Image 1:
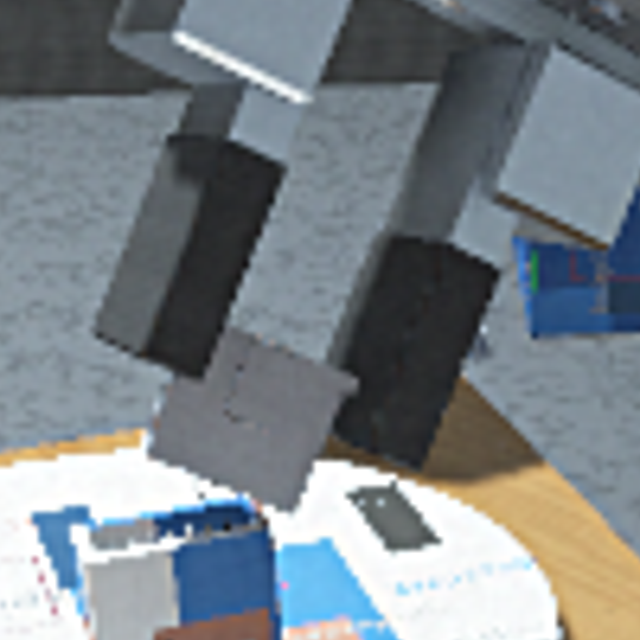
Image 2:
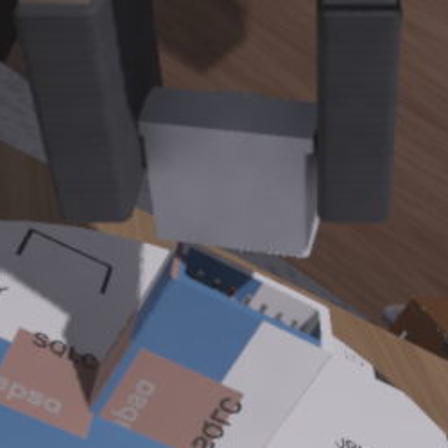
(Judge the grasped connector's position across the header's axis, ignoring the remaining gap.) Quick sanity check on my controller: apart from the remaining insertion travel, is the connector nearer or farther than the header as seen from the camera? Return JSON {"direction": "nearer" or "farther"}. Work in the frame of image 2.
{"direction": "farther"}
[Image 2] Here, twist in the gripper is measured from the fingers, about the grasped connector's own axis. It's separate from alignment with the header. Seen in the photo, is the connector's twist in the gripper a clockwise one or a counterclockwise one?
It's a clockwise twist.
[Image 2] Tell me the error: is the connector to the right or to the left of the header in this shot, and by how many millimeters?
To the left, 6.4 millimeters
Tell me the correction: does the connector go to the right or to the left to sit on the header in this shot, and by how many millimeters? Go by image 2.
To the right, 6.4 millimeters
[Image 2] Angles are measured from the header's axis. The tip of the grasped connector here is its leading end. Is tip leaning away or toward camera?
away
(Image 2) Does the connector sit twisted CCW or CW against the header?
It sits twisted 10° CW.
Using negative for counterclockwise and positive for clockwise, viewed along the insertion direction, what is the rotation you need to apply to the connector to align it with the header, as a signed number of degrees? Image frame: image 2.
-10°
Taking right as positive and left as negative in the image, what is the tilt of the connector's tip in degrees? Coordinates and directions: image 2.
27°
